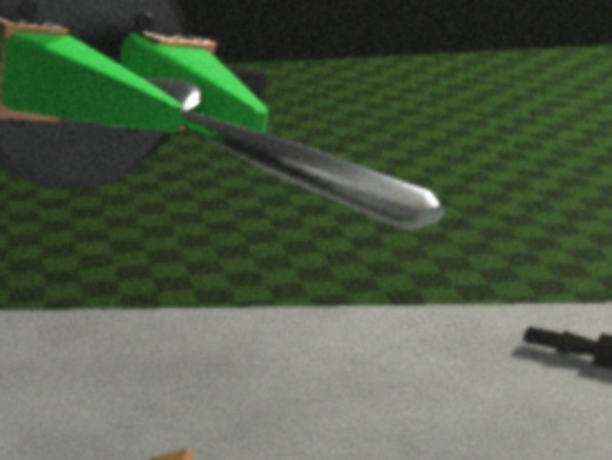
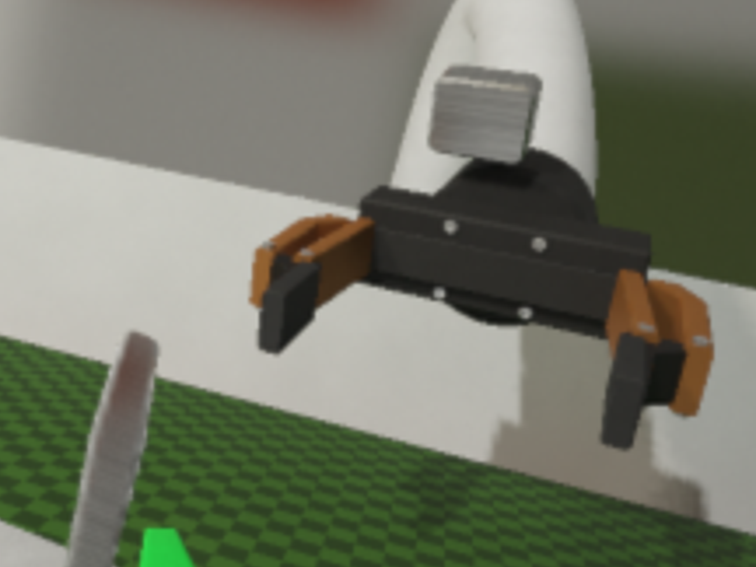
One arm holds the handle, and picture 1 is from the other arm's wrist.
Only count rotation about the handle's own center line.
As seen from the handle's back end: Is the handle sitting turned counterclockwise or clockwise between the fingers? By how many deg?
22.7° clockwise
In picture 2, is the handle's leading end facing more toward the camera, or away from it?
Away
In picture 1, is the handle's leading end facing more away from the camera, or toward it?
Toward
